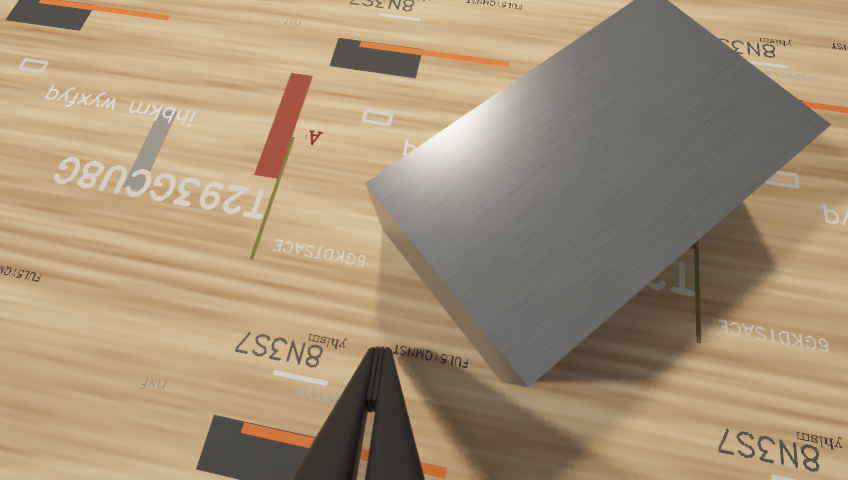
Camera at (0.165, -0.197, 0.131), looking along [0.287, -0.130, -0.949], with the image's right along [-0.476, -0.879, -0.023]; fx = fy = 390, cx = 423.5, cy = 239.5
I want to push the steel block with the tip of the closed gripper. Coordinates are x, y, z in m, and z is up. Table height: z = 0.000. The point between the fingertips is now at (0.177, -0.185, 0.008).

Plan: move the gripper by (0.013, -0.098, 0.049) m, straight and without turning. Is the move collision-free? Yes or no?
No

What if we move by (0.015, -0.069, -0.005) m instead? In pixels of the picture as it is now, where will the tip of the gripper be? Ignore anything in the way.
(538, 215)

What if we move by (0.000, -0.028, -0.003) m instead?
(460, 309)
